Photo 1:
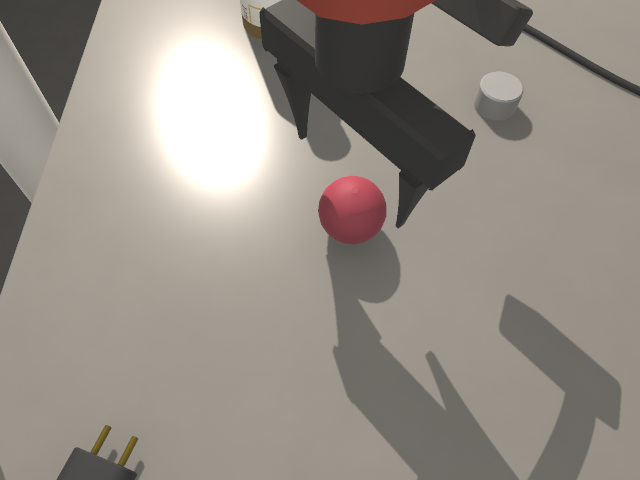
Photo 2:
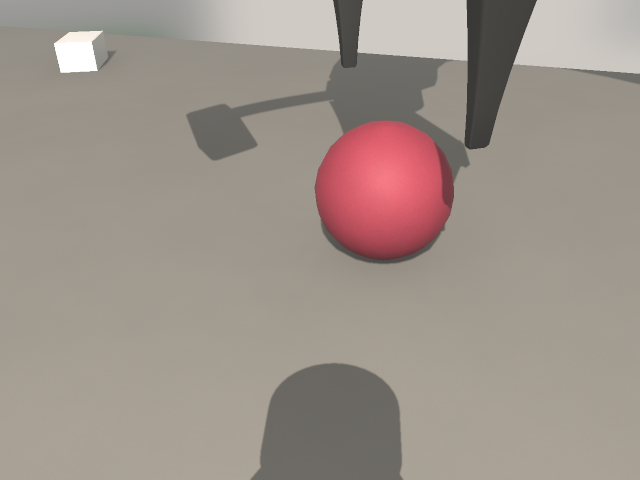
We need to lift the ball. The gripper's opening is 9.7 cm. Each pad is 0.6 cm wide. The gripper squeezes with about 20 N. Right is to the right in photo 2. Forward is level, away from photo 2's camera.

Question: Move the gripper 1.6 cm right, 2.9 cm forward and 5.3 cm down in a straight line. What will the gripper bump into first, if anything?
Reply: Nothing
